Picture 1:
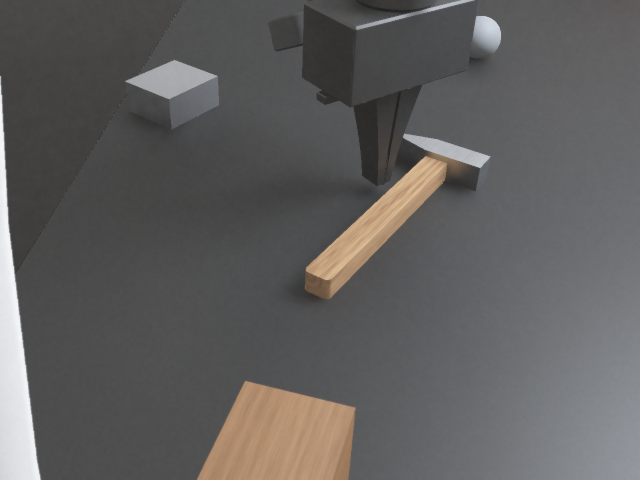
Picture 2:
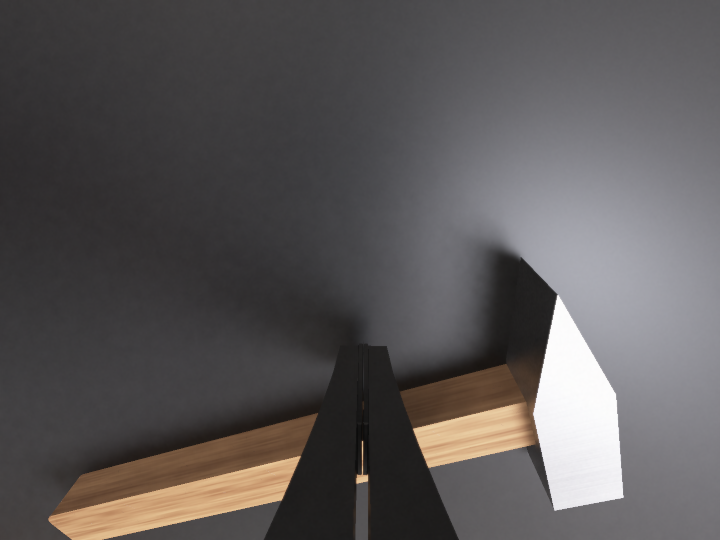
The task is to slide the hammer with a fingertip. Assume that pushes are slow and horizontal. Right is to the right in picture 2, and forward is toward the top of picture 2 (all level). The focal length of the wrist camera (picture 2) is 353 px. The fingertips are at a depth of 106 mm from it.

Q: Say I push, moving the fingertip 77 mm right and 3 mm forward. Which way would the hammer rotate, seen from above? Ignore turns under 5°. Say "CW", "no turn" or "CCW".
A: CW

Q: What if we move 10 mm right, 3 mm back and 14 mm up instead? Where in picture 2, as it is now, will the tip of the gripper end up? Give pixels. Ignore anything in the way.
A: (399, 411)

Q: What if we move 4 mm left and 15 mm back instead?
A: (350, 403)
